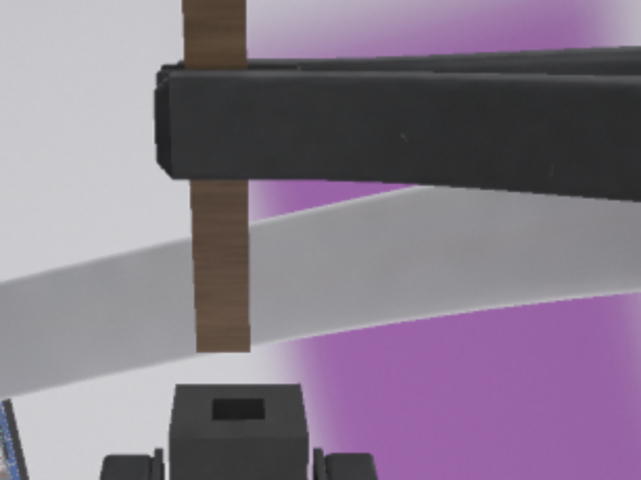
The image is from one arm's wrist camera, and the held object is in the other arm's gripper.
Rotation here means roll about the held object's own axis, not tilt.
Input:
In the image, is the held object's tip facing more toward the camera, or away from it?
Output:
away
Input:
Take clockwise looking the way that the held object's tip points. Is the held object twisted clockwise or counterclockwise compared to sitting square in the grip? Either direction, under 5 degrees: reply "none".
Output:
none
